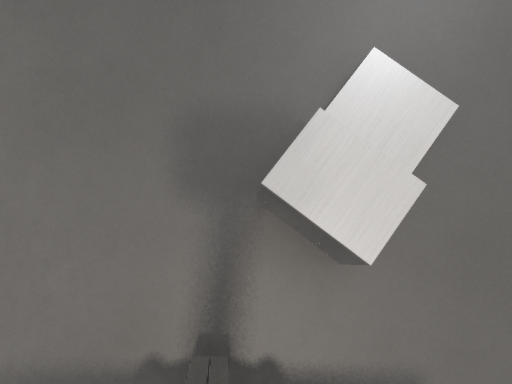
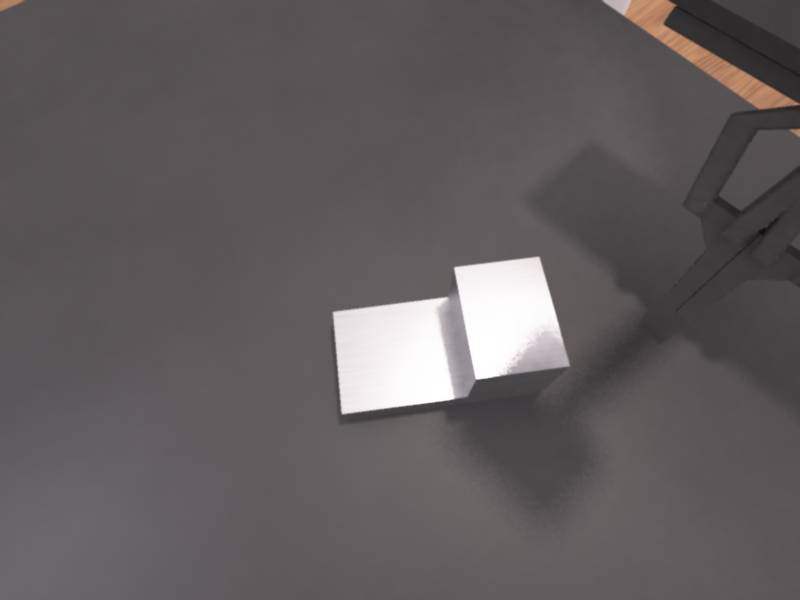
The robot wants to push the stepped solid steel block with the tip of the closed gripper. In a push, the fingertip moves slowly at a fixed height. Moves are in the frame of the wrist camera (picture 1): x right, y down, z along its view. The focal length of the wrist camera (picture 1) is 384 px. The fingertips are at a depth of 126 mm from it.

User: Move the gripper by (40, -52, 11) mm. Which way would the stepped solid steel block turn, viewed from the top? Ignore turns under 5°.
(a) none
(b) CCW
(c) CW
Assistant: a
